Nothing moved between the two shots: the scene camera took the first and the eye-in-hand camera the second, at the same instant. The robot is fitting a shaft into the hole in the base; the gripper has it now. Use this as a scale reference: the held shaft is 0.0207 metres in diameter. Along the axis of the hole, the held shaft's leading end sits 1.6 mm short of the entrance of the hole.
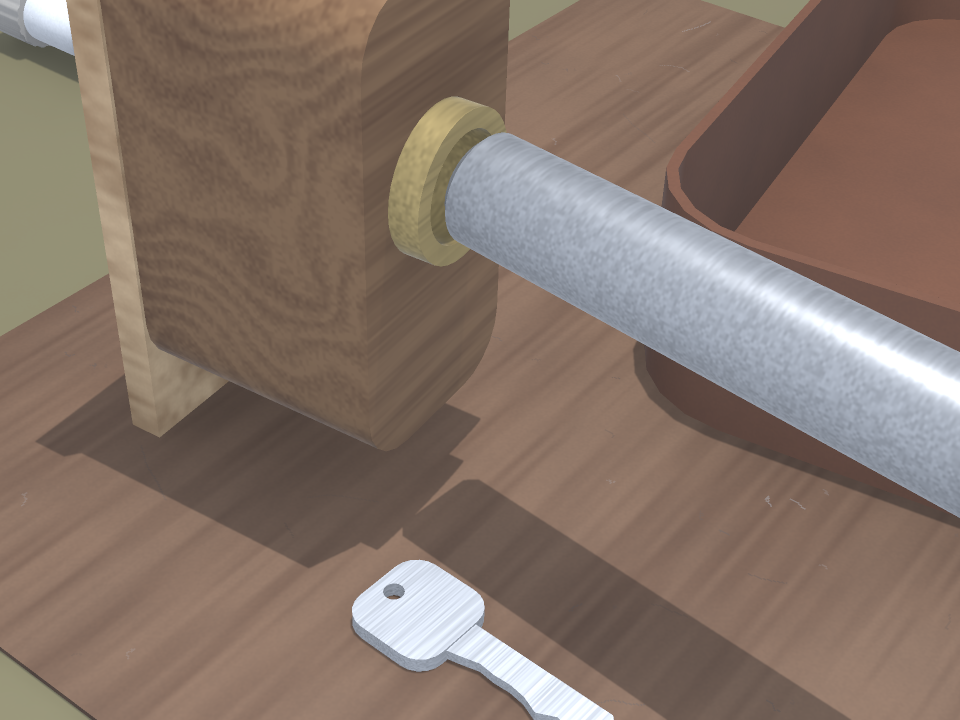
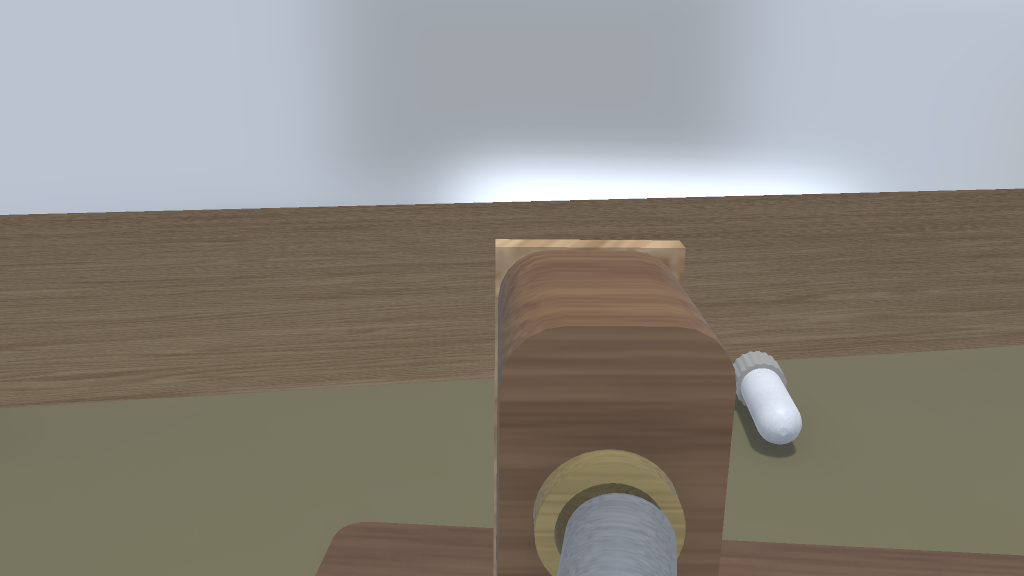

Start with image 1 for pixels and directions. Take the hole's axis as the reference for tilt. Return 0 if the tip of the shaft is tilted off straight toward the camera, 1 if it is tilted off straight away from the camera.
1

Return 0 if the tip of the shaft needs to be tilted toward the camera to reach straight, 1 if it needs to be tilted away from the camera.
0

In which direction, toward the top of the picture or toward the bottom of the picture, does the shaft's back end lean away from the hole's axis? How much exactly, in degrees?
Down, 6.4 degrees

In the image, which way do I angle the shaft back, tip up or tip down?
Tip down

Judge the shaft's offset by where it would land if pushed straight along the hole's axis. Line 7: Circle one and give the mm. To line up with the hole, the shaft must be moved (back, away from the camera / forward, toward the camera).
Forward, toward the camera, 1.2 mm

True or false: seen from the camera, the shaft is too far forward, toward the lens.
False

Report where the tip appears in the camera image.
(477, 184)

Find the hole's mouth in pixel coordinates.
(464, 187)

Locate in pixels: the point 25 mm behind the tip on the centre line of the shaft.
(589, 242)

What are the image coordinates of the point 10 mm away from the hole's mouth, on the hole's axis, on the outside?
(513, 205)

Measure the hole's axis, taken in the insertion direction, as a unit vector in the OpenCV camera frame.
[-0.85, -0.35, 0.40]

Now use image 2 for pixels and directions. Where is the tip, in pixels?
(620, 536)

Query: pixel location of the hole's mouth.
(610, 532)

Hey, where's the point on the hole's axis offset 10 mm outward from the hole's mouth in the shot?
(617, 564)

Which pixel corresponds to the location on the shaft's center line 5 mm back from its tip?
(619, 551)

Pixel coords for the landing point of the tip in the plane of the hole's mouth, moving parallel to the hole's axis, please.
(619, 531)

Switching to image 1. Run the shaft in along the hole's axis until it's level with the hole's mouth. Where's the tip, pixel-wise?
(469, 181)

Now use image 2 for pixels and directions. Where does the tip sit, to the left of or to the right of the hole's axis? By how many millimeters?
Right, 1.7 mm

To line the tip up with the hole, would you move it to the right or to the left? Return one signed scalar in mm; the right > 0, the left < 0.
-1.7
